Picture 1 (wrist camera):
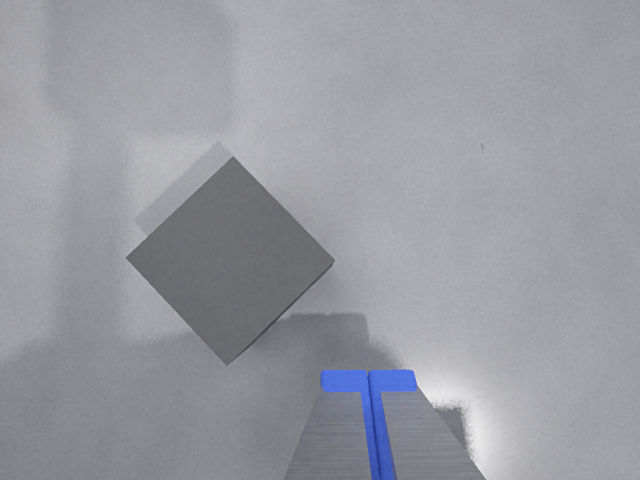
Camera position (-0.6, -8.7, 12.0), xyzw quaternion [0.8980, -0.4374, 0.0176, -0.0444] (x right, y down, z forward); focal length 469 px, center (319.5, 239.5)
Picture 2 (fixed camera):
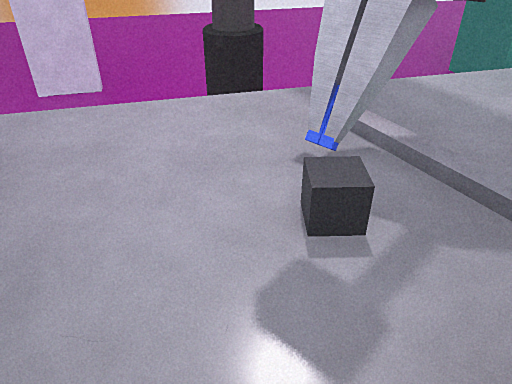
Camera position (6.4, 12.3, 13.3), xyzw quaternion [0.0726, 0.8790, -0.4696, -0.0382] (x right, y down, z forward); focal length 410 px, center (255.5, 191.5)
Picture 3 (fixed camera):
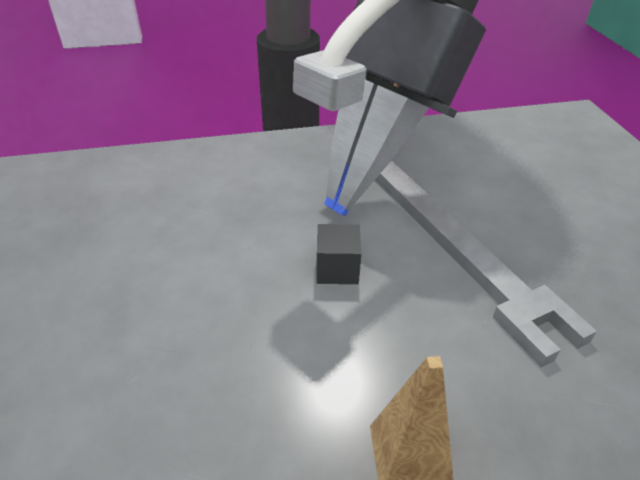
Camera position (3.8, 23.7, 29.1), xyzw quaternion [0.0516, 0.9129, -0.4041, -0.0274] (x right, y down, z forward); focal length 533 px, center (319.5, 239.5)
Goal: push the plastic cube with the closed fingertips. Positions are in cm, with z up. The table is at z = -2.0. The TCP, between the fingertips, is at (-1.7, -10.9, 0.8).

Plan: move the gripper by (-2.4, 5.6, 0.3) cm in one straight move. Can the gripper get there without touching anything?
No.

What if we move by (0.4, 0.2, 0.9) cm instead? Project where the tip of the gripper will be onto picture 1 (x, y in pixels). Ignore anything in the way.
(372, 368)

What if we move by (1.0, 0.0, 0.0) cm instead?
(391, 348)

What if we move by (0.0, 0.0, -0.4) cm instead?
(365, 378)
